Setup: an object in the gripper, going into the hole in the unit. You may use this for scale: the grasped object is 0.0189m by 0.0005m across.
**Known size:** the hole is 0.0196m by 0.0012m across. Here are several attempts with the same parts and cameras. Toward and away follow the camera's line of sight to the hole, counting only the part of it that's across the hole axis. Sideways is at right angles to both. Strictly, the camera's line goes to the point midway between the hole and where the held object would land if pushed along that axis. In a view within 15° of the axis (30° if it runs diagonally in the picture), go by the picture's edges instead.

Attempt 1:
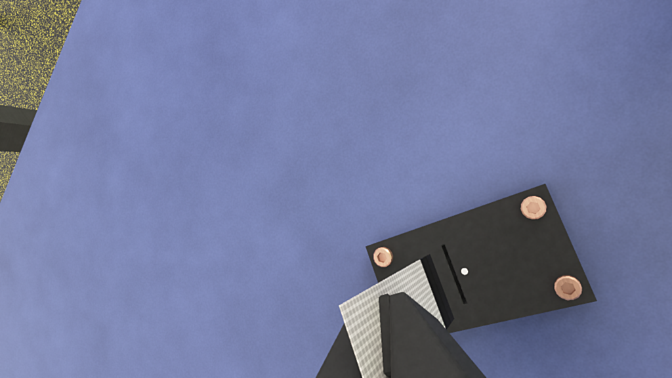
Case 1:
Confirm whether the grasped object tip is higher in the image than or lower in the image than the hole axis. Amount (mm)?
0 mm
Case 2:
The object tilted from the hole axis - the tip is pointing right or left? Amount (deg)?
0°
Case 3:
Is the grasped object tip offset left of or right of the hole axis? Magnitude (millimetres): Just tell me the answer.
0 mm
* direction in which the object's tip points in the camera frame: [0.46, 0.00, 0.89]

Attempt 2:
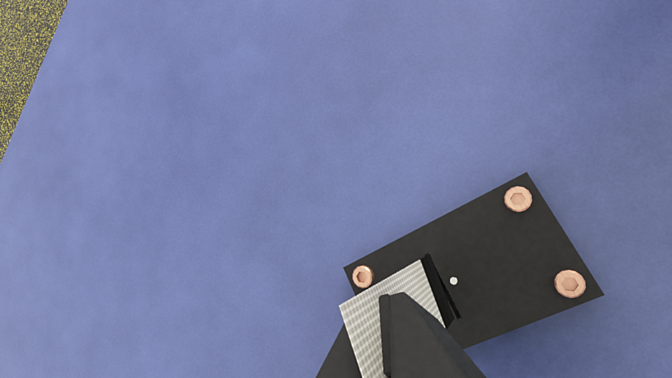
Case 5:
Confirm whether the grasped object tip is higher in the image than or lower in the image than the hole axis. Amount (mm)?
0 mm
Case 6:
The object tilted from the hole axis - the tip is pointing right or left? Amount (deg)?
right, 1°
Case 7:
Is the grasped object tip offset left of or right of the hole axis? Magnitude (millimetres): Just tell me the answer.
0 mm
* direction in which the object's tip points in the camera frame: [0.46, 0.00, 0.89]

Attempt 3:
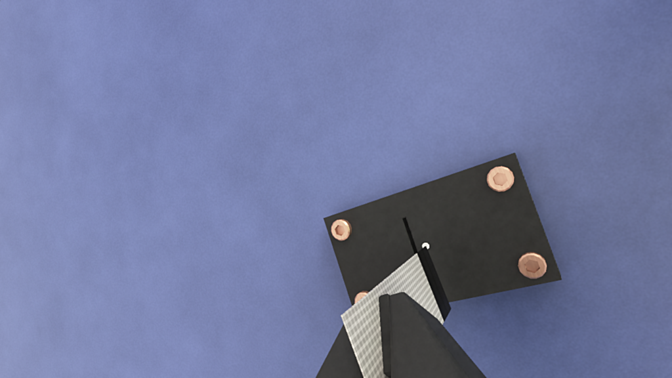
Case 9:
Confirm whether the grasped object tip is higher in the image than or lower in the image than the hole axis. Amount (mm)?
lower, 7 mm
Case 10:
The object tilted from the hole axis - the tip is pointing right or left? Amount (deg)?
0°
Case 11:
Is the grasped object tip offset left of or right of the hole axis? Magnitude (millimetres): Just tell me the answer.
right, 8 mm
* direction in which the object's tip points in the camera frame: [0.44, -0.07, 0.90]

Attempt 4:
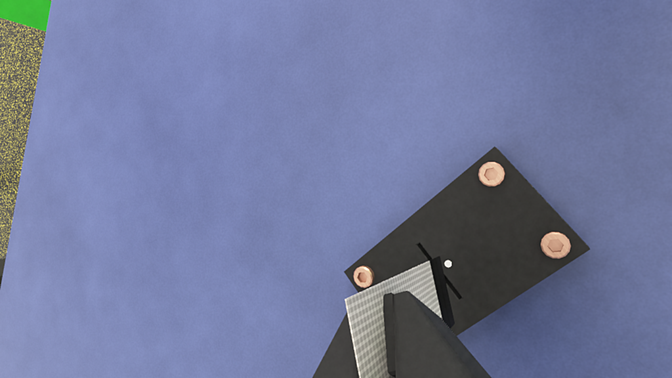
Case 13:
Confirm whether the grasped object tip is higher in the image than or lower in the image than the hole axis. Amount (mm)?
lower, 4 mm
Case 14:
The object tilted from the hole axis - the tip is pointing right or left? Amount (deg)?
right, 1°
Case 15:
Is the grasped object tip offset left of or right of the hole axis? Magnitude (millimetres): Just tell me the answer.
right, 3 mm
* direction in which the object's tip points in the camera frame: [0.49, 0.03, 0.87]

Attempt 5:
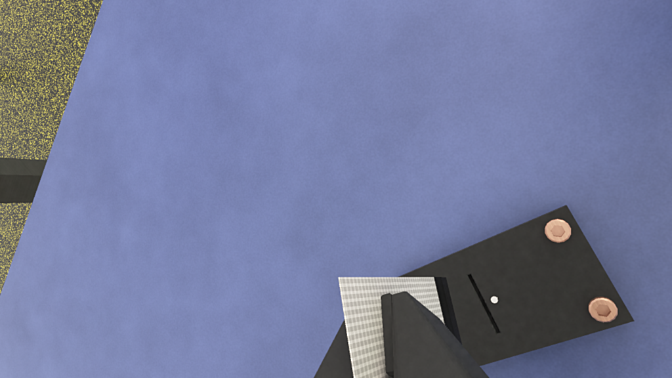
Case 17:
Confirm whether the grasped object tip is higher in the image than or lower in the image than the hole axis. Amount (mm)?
higher, 3 mm
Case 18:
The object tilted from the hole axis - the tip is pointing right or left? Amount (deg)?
right, 5°
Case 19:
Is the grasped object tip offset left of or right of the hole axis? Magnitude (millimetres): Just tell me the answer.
left, 5 mm
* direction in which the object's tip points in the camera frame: [0.54, 0.19, 0.82]

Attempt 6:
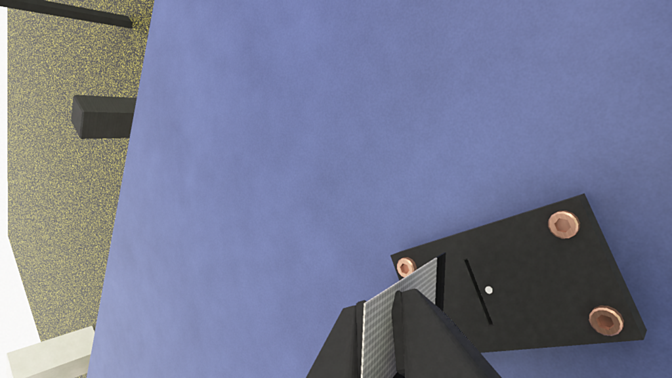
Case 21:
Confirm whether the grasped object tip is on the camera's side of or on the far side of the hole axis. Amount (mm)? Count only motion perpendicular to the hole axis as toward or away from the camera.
far side, 2 mm
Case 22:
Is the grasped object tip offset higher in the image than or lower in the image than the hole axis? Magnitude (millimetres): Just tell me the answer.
higher, 6 mm
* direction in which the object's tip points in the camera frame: [0.46, 0.00, 0.89]

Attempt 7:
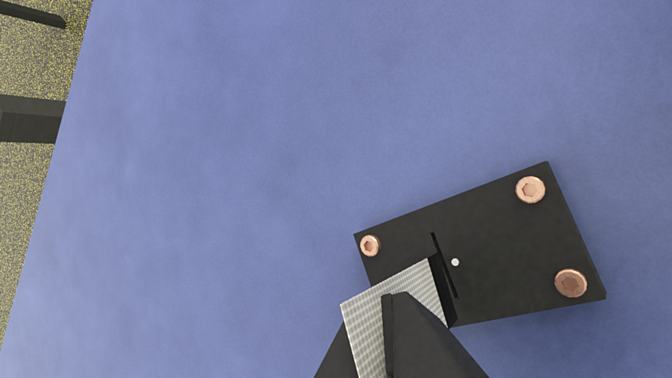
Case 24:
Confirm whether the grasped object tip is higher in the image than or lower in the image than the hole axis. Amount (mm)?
lower, 5 mm
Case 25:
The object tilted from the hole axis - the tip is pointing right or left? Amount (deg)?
left, 5°
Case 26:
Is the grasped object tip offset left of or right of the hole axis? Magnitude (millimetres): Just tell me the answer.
right, 2 mm
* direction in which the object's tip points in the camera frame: [0.50, -0.01, 0.87]

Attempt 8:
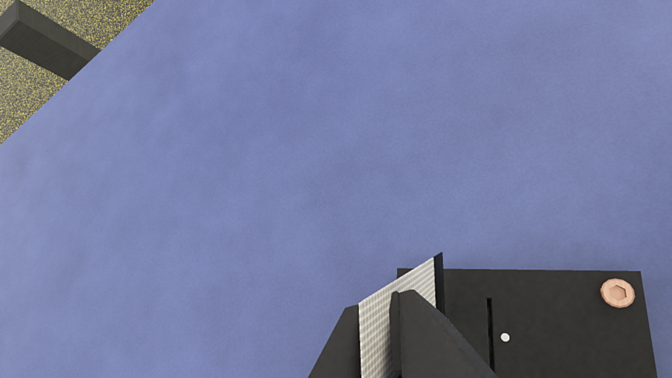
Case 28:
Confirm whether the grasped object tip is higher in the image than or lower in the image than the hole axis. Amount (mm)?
higher, 13 mm
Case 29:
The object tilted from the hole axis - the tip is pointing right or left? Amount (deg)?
right, 2°
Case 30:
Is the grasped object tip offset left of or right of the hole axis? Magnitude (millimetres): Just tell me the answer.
left, 11 mm
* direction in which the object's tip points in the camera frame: [0.46, 0.00, 0.89]
